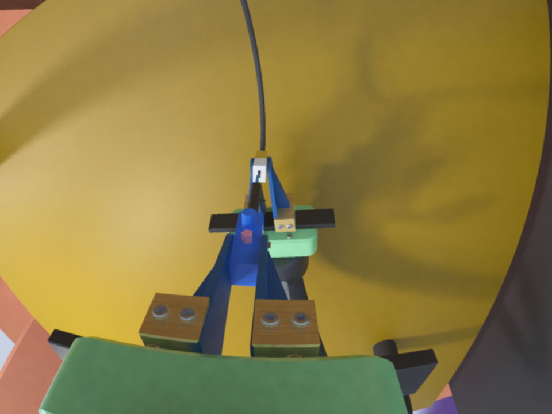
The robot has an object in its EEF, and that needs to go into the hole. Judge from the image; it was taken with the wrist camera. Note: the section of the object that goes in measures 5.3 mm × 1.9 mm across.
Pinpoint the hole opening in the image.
[259, 174]
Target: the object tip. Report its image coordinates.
[257, 178]
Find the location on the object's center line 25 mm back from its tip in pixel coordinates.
[254, 198]
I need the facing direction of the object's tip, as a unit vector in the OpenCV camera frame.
[0.01, -0.55, 0.83]
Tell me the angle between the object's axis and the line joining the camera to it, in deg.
28
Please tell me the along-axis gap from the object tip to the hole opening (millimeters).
4.9
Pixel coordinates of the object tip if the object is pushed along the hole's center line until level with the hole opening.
[258, 175]
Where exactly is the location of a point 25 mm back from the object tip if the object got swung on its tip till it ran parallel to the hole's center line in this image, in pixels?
[254, 194]
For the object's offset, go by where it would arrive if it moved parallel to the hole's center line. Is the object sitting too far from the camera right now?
Yes
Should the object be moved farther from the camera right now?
No
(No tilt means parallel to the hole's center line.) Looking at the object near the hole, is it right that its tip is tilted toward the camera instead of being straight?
Yes
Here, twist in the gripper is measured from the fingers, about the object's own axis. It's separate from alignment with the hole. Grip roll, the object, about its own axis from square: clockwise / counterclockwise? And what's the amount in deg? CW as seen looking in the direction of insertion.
Can't tell exactly from this view: probably between 10 degrees clockwise and 22 degrees counterclockwise. I'd look again from closer, or from another side.
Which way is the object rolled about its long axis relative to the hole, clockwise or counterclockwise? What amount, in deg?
Unclear from this view: somewhere between 5 degrees clockwise and 27 degrees counterclockwise. I'd look again from closer, or from another side.
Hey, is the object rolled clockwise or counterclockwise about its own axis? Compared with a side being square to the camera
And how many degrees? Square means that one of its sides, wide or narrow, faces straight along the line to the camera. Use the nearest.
Can't tell exactly from this view: probably between 3 degrees clockwise and 29 degrees counterclockwise. I'd look again from closer, or from another side.
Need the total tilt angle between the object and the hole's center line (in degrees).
6
